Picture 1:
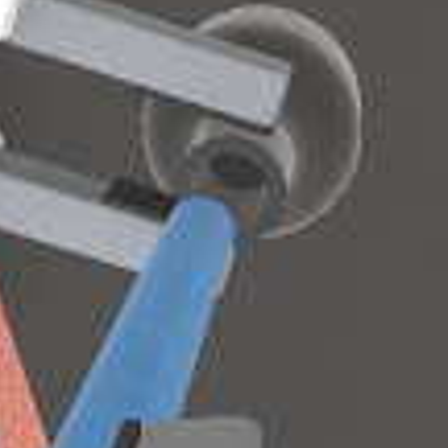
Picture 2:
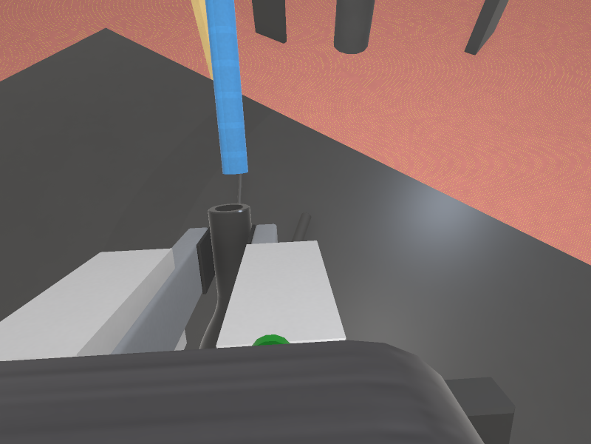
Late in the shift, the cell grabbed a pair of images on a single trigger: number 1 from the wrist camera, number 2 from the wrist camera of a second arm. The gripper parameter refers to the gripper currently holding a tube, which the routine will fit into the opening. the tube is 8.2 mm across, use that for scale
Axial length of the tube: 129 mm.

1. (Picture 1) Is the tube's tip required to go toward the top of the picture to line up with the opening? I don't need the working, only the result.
Yes
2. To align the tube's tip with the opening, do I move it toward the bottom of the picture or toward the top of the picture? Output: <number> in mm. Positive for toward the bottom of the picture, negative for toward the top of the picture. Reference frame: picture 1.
-2.8
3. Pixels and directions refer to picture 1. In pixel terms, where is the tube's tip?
(200, 230)
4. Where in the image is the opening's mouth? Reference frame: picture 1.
(230, 191)
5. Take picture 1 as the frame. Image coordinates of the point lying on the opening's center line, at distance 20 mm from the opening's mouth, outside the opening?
(220, 219)
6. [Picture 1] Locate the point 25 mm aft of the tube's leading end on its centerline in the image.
(183, 272)
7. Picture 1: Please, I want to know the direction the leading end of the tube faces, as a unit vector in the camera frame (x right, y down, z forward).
[-0.04, -0.28, 0.96]
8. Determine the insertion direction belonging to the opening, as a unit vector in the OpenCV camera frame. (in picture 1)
[-0.04, -0.28, 0.96]
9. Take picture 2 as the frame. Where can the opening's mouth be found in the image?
(229, 207)
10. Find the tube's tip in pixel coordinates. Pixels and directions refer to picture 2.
(235, 172)
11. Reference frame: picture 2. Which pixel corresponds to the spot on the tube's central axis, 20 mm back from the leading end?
(229, 107)
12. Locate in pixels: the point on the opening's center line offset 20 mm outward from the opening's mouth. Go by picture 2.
(223, 147)
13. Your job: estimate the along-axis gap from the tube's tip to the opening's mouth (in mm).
12.0
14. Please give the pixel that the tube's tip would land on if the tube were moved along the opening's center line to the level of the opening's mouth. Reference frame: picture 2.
(238, 208)
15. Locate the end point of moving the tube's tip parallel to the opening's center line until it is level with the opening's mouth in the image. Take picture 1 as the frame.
(207, 213)
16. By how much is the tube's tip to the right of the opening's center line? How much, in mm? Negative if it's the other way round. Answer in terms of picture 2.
3.2
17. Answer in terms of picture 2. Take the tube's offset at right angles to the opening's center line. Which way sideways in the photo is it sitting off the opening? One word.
right
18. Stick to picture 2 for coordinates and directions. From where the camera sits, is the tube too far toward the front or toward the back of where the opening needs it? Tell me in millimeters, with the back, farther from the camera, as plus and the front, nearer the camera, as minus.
-2.5 mm
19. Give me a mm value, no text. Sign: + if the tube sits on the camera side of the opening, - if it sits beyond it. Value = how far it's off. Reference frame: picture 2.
2.5
